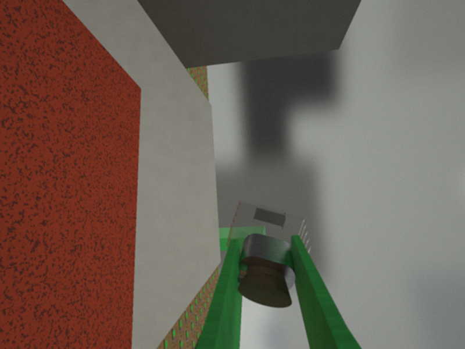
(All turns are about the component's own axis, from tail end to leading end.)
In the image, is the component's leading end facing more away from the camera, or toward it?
Away

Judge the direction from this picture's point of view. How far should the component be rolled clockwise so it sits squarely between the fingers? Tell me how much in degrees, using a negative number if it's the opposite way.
-19

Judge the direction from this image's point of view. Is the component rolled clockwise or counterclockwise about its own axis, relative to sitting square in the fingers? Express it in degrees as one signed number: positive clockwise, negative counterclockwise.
19
